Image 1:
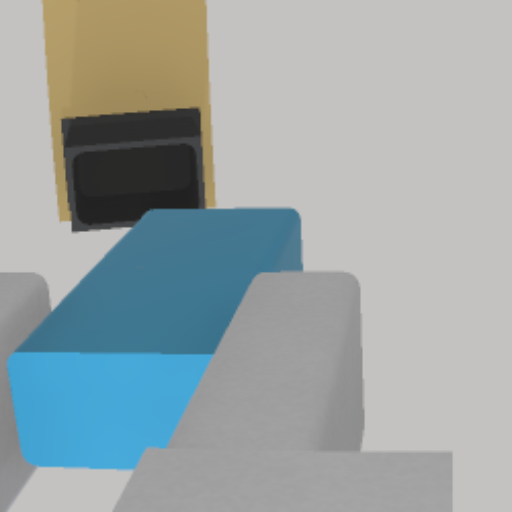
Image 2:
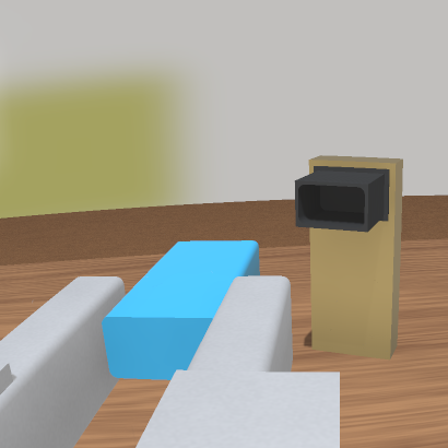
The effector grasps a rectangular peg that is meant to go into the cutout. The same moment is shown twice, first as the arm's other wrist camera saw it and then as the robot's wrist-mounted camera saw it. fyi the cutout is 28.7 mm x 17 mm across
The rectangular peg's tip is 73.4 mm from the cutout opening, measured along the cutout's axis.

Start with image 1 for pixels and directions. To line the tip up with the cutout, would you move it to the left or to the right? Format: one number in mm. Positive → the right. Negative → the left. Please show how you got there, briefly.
Tip at (223, 251), cutout at (136, 184)
Gap along the axis ≈ 73.4 mm
Pushed straight in, it lands at (191, 163)
Its miss has a component of 56.4 px to the right
Scale that way ≈ 4.34 px/mm
Offset = 56.4 / 4.34 = 13.0 mm
So: -13.0
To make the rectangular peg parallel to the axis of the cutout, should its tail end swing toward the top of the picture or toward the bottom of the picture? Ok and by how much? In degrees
up, 1 degree
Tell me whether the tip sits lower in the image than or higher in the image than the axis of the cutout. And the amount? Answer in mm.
higher, 3.7 mm
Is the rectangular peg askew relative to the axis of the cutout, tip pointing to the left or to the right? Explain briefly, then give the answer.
Tip at (223, 251)
50 mm back along its center line: (144, 373)
If it were straight, that would be at (265, 363)
The difference has a component of 120.2 px to the left
At about 8.11 px/mm, that's 120.2 / 8.11 = 14.8 mm
Its tail end leans asin(14.8 / 50) = 17° that way, so its tip points to the right
So: right
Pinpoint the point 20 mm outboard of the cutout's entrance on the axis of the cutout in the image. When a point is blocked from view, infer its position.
(138, 204)
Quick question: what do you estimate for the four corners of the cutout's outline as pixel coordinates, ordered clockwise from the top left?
(71, 153), (195, 142), (200, 214), (77, 226)
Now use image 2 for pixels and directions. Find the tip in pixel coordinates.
(217, 263)
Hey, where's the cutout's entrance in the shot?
(330, 206)
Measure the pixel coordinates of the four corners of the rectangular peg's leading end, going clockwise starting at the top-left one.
(174, 241), (258, 240), (260, 286), (178, 286)
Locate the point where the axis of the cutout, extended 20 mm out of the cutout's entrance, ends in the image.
(314, 216)
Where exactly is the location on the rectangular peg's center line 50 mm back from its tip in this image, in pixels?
(175, 328)
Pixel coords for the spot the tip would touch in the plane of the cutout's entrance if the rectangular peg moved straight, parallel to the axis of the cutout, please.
(301, 212)
